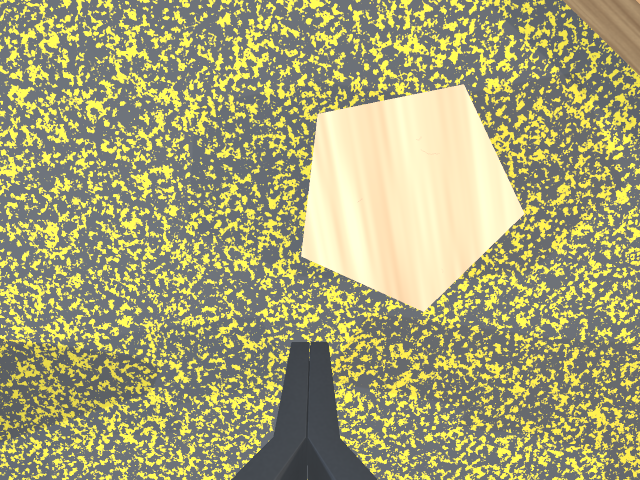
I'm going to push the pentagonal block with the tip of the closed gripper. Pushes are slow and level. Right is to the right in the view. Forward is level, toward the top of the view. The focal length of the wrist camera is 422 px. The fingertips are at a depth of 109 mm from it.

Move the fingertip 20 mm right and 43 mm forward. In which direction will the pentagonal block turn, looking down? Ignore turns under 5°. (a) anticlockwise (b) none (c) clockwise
b

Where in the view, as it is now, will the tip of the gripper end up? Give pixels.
(393, 202)

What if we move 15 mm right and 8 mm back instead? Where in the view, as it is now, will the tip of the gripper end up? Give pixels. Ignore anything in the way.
(367, 397)

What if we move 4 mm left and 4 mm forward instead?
(293, 355)

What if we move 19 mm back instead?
(310, 433)

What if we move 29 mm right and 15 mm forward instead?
(424, 312)
